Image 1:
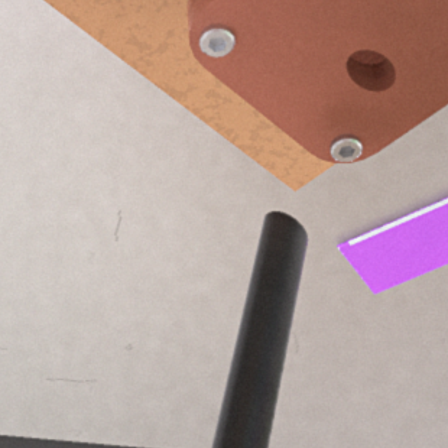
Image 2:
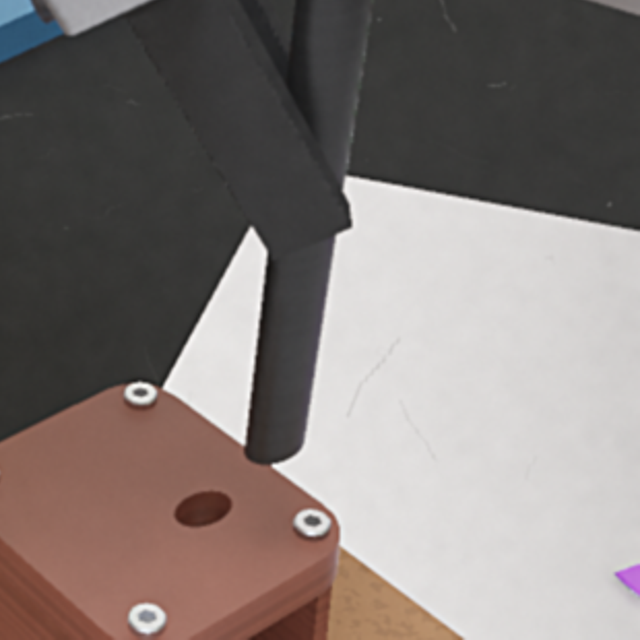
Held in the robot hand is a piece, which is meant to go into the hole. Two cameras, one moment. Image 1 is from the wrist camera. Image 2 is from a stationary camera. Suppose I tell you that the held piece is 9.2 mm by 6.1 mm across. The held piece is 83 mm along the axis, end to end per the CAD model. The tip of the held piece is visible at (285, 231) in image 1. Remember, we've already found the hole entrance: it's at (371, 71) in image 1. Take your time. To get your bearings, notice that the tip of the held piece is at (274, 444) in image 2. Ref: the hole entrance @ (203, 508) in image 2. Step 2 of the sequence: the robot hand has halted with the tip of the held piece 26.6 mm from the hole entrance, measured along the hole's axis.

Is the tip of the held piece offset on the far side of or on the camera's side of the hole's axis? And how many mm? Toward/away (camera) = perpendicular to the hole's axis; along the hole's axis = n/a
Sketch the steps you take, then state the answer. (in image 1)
Image 1: tip at (285, 231), hole at (371, 71)
Image 2: tip at (274, 444), hole at (203, 508)
Let g be the gap along the axis, d the offset away from image 1's camera, and s the offset to the right in image 1
s ≈ -17.8 mm
In image 1 it looks 20.4 mm out along the axis: 0.64 g + 0.76 d + 0.05 s = 20.4
In image 2 it looks 9.2 mm across the axis (right is positive): 0.98 d - 0.21 s = 9.2
Solving: g = 26.6 mm, d = 5.6 mm
=> 5.6 mm to the far side

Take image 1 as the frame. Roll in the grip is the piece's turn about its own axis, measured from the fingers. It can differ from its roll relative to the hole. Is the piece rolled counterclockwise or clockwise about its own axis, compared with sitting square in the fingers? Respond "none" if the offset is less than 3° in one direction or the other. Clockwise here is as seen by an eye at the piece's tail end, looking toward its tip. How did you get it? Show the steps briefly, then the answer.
Across its tip, its midline runs from (269, 235) to (302, 226)
Square in the fingers, that would run from (266, 228) to (305, 233)
So it's rolled about 31° counterclockwise
=> Counterclockwise

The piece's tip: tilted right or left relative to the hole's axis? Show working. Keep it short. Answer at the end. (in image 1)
Tip at (285, 231)
30 mm back along its center line: (252, 389)
If it were straight, that would be at (307, 388)
The difference has a component of 54.0 px left
At about 7.24 px/mm, that's 54.0 / 7.24 = 7.5 mm
Its tail end leans asin(7.5 / 30) = 14° that way, so its tip points right
=> Right

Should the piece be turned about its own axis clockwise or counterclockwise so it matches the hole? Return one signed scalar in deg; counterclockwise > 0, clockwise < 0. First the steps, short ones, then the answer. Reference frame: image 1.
Across its tip, its midline runs from (269, 235) to (302, 226)
Matched to the hole, that would run from (271, 238) to (300, 223)
So it's rolled about 11° clockwise
=> 11
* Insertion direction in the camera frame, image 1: [-0.12, -0.77, 0.63]
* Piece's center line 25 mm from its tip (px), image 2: (290, 328)
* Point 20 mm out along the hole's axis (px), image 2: (208, 404)
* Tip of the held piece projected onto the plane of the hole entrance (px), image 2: (263, 589)
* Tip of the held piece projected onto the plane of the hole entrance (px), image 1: (270, 116)
